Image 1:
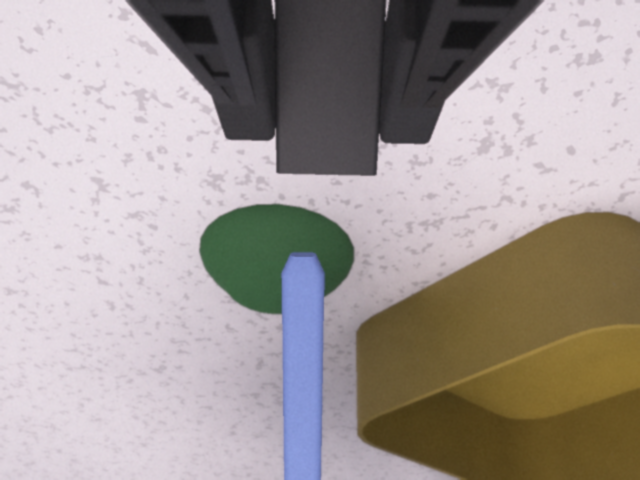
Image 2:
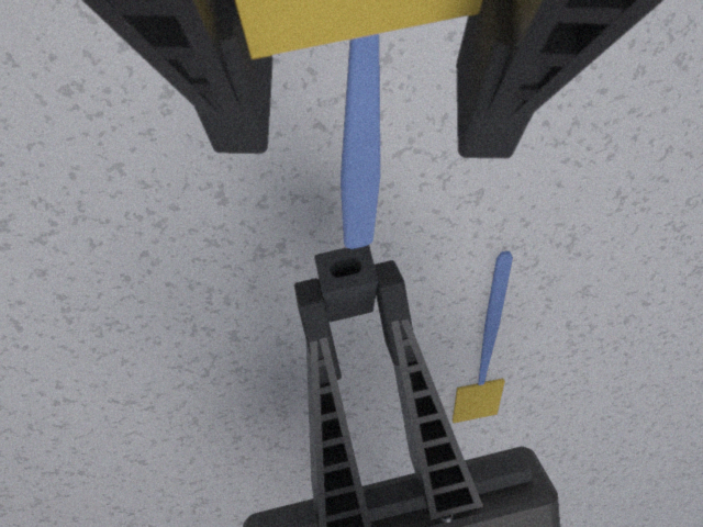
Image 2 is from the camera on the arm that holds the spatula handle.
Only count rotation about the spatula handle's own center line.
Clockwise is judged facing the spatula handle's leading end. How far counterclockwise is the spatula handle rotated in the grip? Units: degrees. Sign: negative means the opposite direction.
-14
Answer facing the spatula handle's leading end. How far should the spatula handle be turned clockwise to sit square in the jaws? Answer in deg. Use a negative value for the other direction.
-14
